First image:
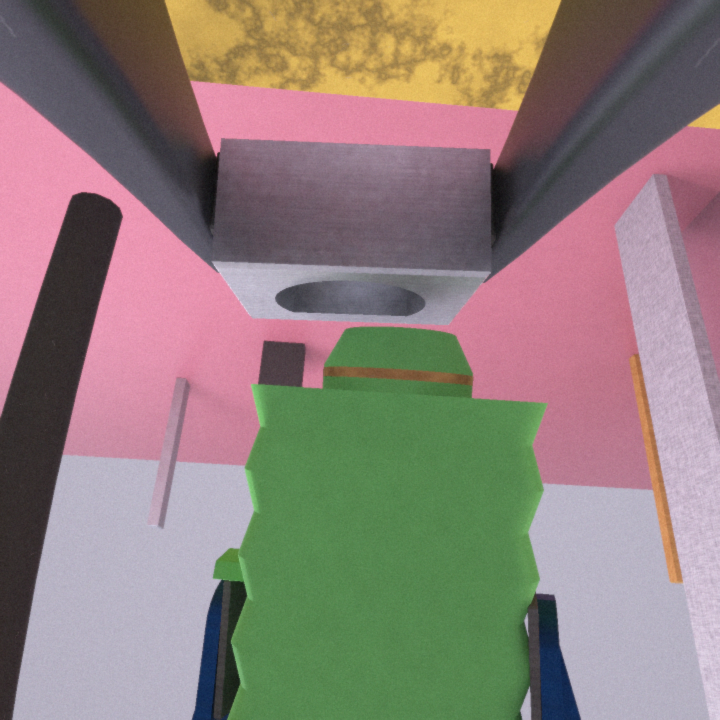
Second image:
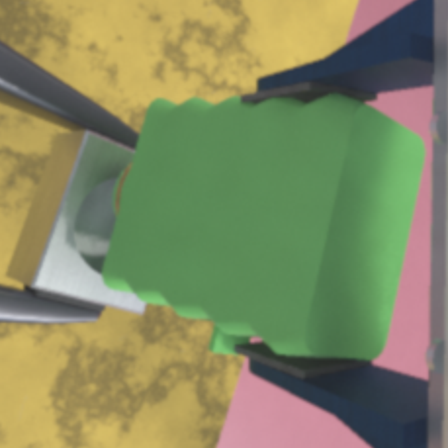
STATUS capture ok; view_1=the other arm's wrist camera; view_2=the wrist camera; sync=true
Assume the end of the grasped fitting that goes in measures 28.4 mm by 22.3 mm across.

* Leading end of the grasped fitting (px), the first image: [400, 333]
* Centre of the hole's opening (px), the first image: [350, 303]
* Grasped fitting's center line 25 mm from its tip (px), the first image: [392, 464]
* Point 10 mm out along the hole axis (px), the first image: [348, 355]
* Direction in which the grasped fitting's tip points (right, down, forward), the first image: [0.06, -1.00, 0.06]
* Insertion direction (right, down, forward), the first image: [0.03, -0.99, 0.17]
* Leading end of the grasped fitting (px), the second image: [145, 197]
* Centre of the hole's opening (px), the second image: [122, 227]
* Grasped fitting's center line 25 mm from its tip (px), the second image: [201, 206]
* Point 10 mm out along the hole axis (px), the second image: [139, 230]
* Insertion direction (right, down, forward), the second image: [-0.64, 0.00, 0.77]
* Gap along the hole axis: 5.3 mm
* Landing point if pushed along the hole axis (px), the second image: [136, 196]
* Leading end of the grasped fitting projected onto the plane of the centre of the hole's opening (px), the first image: [400, 307]

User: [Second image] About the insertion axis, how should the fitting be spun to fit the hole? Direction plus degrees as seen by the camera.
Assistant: CW 4°

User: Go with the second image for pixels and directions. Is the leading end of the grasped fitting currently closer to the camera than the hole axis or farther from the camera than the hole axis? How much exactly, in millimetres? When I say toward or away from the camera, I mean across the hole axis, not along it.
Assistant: 3.1 mm farther

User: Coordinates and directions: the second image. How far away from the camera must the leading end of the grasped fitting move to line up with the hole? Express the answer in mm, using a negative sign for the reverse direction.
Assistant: -3.1

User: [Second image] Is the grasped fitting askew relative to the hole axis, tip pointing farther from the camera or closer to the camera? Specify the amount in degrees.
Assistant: 6° closer

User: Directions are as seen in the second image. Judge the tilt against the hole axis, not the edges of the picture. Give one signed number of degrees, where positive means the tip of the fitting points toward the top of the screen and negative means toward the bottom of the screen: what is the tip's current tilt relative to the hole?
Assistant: 3

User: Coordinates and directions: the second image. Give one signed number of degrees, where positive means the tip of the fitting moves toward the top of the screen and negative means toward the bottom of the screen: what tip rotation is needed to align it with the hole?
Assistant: -3

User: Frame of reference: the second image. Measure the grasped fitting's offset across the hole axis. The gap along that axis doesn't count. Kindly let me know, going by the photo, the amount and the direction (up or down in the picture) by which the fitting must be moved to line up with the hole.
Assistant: Down, 9.3 mm

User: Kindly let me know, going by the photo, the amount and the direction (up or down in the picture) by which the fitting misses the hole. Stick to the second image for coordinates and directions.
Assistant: Up, 9.3 mm
